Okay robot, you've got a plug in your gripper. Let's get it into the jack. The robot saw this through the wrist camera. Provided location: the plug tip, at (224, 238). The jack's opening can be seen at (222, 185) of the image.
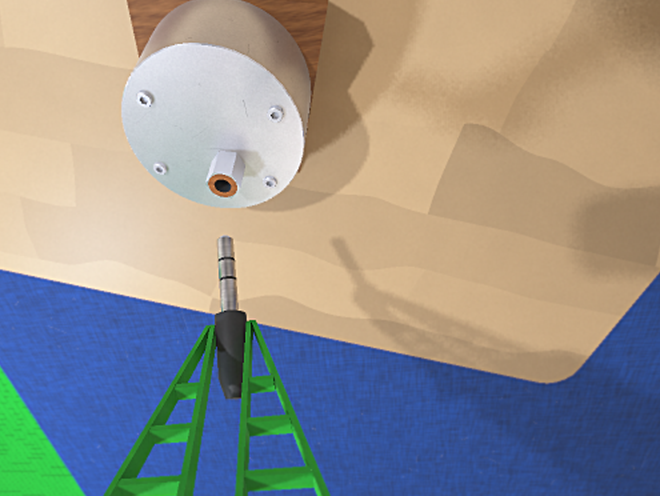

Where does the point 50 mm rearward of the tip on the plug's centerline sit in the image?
(234, 370)
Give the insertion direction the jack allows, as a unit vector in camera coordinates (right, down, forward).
[0.16, -0.86, 0.48]
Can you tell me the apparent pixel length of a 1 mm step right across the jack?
2.5
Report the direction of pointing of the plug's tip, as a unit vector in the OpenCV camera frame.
[-0.08, -0.96, 0.26]
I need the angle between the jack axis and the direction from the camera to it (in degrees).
44.8 degrees
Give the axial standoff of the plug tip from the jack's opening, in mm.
26 mm
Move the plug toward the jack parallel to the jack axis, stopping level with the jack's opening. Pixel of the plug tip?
(236, 188)
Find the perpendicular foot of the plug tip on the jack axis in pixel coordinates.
(209, 235)
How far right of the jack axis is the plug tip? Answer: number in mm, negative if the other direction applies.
6
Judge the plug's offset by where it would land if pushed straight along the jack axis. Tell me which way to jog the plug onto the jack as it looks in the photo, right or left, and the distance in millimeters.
Left, 6 millimeters
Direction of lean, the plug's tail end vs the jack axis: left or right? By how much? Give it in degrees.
Right, 16.4 degrees
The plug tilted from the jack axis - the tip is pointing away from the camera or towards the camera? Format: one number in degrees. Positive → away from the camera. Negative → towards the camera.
-10.8
